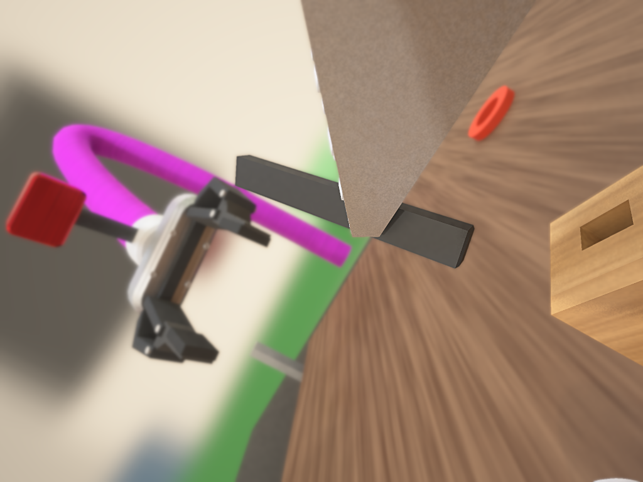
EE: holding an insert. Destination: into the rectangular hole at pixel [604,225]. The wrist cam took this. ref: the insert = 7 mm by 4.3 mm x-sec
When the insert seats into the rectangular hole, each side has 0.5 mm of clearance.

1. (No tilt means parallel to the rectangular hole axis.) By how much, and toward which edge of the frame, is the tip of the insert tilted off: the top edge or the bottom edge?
14° toward the top edge
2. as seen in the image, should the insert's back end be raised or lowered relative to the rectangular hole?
it should be raised.
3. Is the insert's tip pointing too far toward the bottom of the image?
No
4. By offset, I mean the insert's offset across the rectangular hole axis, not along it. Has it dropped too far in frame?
Yes
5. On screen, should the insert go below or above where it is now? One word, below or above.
above
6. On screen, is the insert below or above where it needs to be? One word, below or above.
below
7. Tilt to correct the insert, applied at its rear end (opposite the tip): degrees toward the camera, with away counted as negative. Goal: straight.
28°
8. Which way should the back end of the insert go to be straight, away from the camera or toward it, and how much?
Toward the camera, 28 degrees.
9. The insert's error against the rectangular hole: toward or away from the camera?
Away
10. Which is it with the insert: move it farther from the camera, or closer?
Move it closer to the camera, 3.0 mm.
